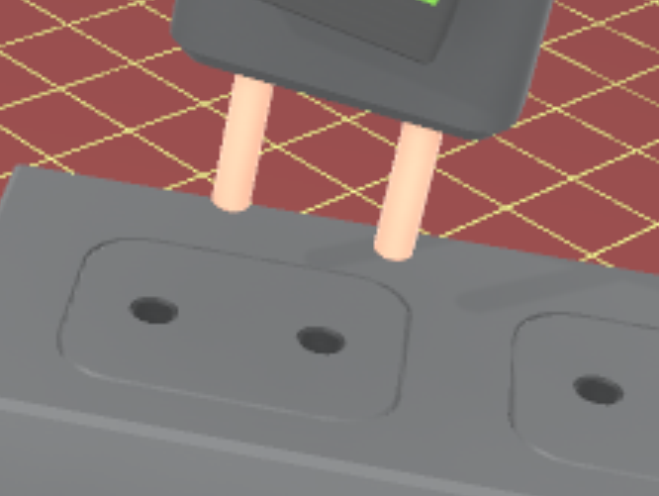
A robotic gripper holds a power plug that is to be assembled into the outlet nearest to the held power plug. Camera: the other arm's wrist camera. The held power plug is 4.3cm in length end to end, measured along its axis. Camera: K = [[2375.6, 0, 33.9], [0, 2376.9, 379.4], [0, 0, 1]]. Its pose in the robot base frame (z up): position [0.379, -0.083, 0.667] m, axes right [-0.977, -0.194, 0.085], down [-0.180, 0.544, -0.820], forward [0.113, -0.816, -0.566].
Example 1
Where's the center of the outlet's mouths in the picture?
[237, 325]
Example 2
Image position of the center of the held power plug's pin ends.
[310, 228]
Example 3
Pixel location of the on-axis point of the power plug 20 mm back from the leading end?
[345, 71]
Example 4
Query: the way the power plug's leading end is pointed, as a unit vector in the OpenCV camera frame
[-0.12, 0.80, 0.59]
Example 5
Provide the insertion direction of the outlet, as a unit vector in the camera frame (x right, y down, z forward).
[-0.09, 0.82, 0.57]
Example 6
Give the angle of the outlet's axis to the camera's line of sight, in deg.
57°
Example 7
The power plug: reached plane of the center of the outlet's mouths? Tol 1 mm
no
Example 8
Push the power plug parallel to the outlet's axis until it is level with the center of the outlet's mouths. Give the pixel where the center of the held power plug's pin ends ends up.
[297, 304]
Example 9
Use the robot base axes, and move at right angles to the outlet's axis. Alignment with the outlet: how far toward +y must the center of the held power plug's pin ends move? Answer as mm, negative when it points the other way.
7
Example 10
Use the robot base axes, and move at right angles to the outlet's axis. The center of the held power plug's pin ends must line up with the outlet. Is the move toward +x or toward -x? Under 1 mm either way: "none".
+x
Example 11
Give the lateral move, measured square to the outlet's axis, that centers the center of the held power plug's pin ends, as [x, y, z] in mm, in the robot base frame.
[6.1, 6.5, 0.0]
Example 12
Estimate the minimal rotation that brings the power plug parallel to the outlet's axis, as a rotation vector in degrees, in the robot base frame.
[1, 2, 0]
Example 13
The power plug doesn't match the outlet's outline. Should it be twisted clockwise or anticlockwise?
anticlockwise
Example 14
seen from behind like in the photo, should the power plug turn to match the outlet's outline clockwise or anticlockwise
anticlockwise
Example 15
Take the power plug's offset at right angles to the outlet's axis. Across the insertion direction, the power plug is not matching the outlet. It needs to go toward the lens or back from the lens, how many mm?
Toward the lens, 6 mm.
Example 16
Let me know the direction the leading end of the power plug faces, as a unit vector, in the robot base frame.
[0.04, -0.02, -1.00]
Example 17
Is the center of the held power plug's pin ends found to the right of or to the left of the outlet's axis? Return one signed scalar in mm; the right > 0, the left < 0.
6
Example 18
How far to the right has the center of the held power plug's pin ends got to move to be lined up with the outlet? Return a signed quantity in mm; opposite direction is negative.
-6
